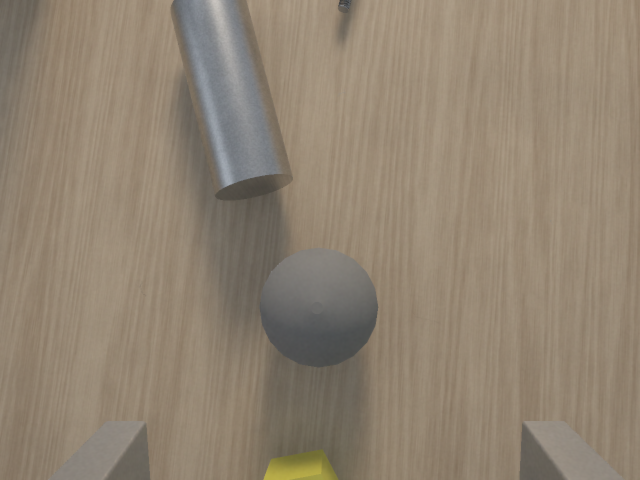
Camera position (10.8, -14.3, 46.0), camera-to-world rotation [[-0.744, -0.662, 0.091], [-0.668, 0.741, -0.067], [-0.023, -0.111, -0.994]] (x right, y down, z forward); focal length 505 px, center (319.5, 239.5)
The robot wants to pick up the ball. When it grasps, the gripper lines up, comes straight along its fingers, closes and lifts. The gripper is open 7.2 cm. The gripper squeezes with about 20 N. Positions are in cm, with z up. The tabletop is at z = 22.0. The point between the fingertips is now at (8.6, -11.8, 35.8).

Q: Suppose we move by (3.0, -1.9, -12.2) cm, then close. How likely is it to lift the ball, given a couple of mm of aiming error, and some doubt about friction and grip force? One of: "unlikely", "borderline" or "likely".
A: likely

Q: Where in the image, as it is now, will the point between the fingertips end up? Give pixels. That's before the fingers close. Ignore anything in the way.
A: (310, 294)

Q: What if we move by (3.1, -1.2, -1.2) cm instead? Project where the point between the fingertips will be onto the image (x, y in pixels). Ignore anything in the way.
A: (266, 311)

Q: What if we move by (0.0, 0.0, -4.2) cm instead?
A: (332, 416)

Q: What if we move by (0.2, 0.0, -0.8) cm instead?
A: (326, 451)

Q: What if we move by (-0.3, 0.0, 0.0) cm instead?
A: (344, 479)
